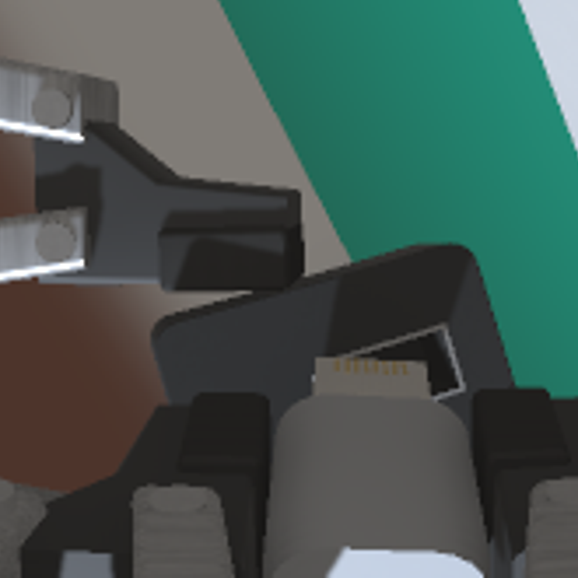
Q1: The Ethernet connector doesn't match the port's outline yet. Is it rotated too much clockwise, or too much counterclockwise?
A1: It's rotated too much clockwise.

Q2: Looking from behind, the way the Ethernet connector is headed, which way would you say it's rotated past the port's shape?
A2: Clockwise.

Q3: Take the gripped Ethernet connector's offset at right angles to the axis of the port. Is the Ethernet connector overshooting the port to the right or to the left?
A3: left

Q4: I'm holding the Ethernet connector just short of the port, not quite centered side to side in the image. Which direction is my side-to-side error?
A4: Leftward.

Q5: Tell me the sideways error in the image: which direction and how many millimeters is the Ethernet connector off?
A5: Left, 4 mm

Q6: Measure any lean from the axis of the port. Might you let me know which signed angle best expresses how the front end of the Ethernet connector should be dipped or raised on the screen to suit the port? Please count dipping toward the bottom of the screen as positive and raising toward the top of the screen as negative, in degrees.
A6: +19°

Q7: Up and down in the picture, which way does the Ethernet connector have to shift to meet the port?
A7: Up

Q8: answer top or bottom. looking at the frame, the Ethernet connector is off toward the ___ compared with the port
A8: bottom

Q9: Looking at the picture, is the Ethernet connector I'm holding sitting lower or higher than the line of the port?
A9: lower

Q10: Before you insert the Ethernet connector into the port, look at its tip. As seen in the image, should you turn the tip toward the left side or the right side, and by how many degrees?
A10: The left side, 8 degrees

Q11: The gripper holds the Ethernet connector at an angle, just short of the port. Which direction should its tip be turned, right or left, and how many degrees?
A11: Left, 8 degrees

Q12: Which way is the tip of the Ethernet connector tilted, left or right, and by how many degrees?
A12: Right, 8 degrees
